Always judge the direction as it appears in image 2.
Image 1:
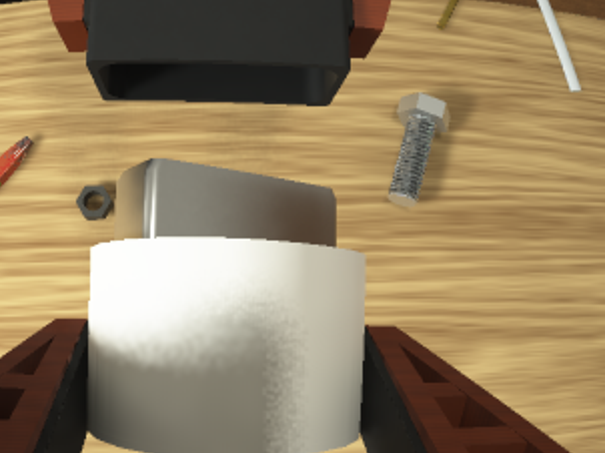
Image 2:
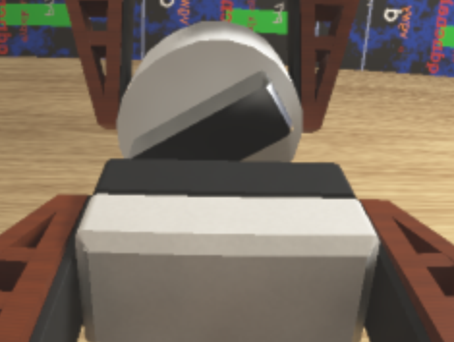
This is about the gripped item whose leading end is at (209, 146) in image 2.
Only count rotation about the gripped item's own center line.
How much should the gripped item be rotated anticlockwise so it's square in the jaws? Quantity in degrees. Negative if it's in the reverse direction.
-31
